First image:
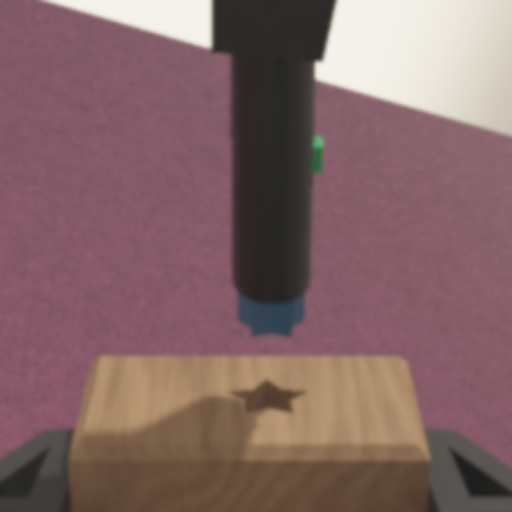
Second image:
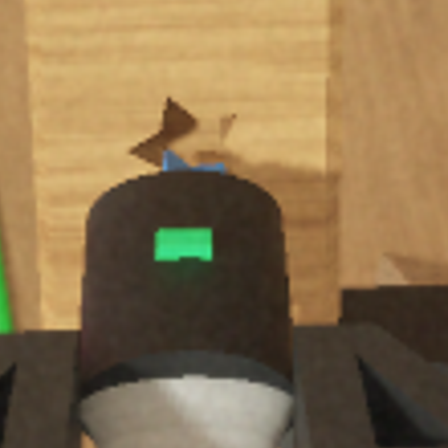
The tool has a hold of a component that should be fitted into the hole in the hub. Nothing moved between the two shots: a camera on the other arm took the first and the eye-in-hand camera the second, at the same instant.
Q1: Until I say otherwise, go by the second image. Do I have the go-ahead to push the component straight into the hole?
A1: Yes. It's lined up and straight, so slide it straight in.
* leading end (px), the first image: [271, 326]
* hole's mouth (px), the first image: [267, 397]
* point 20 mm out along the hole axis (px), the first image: [268, 218]
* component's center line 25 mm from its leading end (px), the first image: [273, 84]
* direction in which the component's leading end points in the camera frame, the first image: [0.00, 0.86, 0.50]
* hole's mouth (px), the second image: [187, 149]
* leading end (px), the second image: [183, 190]
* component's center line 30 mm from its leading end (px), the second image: [186, 388]
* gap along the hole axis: 8.1 mm
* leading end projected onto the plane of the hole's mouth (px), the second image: [182, 145]
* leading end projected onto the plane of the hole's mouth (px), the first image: [270, 396]
